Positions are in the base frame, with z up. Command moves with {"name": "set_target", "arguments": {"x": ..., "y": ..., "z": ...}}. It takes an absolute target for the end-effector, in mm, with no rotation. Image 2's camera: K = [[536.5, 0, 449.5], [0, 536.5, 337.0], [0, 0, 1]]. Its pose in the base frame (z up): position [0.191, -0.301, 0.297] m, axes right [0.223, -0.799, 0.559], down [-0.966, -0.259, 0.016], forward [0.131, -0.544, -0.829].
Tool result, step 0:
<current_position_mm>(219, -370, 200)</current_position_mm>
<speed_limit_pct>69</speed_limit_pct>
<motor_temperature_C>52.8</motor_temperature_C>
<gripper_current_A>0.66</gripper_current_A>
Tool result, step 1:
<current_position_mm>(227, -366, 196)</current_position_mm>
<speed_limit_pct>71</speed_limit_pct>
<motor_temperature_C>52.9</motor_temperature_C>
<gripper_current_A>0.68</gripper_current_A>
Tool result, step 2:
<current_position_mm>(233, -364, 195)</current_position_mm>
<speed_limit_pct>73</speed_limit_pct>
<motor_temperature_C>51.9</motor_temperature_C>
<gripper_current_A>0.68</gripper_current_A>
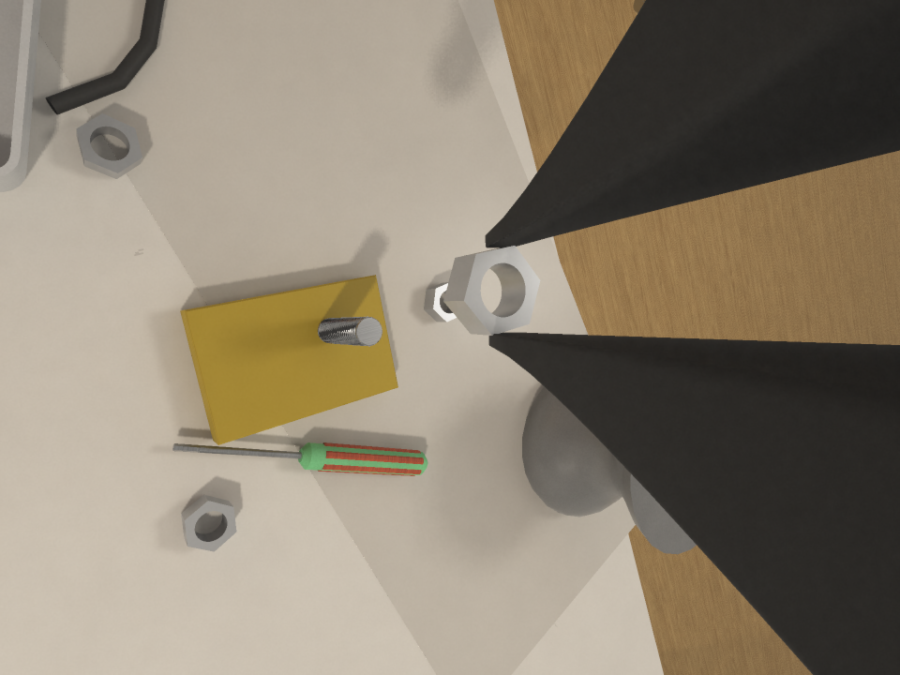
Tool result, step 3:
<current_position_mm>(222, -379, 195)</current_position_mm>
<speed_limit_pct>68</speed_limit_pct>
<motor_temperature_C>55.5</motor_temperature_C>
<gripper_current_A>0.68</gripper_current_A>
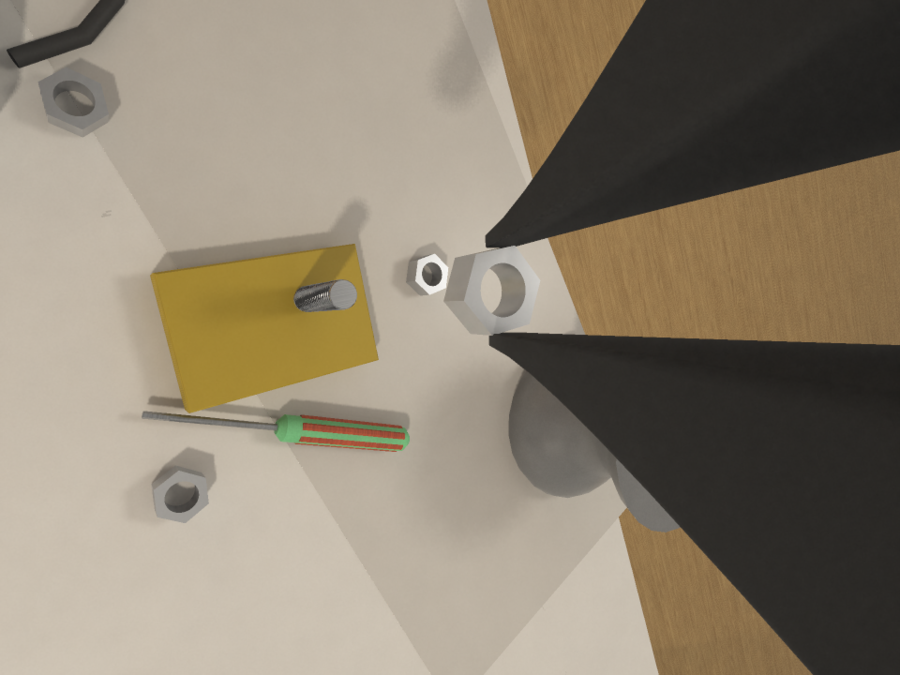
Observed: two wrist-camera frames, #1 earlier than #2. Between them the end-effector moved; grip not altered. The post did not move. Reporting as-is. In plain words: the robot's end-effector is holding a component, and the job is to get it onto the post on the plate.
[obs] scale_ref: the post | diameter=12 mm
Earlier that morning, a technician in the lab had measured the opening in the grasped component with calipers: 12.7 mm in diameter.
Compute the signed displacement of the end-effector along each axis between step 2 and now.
(-11, -15, 0)

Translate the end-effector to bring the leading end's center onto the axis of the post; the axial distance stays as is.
{"name": "set_target", "arguments": {"x": 225, "y": -378, "z": 195}}

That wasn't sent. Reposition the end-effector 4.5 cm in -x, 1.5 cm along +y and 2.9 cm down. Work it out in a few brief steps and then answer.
Now at (222, -379, 195)
Move by (-45, 15, -29)
x: 222 - 45 = 177
y: -379 + 15 = -364
z: 195 - 29 = 166
So: {"name": "set_target", "arguments": {"x": 177, "y": -364, "z": 166}}
